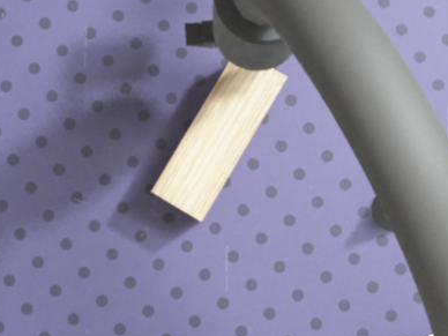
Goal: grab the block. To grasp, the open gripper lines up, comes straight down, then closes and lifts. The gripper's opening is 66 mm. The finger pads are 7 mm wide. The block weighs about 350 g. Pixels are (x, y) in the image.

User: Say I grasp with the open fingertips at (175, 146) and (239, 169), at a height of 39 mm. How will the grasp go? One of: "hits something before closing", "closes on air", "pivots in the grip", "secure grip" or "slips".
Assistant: secure grip
